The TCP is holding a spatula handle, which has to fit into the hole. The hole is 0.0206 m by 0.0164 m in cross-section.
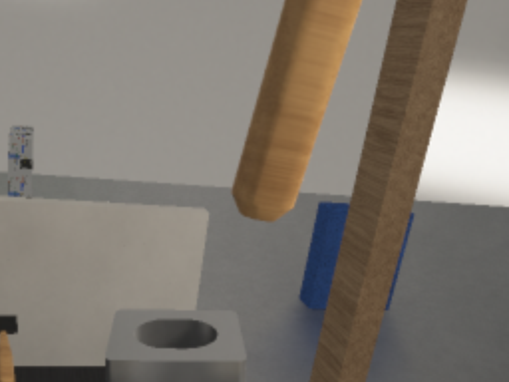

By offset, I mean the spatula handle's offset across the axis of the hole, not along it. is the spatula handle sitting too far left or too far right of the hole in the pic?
too far right
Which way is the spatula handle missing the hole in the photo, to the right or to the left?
It's missing it to the right.
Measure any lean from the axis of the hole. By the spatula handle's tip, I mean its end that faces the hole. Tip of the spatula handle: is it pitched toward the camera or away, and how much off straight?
Away, 4°
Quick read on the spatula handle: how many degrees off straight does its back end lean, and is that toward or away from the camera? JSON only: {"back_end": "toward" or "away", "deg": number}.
{"back_end": "toward", "deg": 4}
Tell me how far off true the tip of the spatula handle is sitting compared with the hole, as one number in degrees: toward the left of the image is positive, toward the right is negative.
13°
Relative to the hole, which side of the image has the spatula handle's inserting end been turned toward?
Left
